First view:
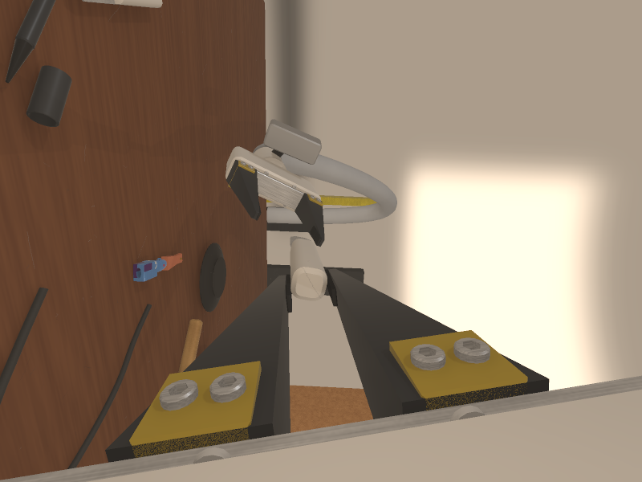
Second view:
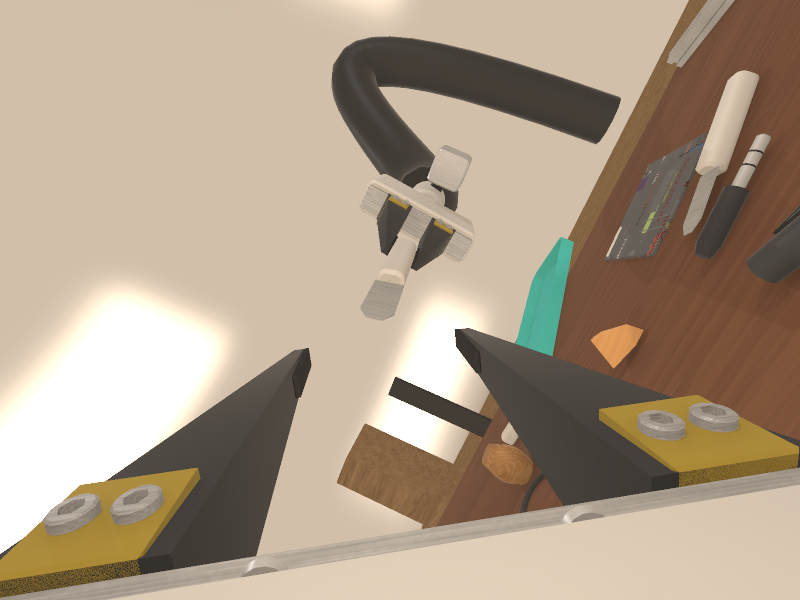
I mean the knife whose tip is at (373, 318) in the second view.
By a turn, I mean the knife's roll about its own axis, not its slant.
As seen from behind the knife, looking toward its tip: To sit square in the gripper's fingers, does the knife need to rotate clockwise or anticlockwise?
anticlockwise
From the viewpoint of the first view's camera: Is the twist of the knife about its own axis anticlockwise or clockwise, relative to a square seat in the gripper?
clockwise
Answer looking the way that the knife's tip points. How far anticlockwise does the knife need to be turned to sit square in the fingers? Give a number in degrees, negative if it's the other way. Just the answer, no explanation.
18
